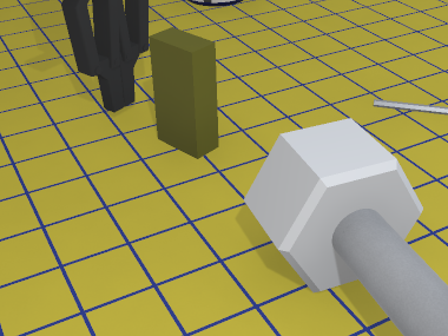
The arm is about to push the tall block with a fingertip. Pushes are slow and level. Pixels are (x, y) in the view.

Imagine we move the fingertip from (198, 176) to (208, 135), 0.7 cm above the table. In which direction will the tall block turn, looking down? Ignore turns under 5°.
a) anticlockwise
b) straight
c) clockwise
a

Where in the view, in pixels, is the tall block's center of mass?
(184, 93)
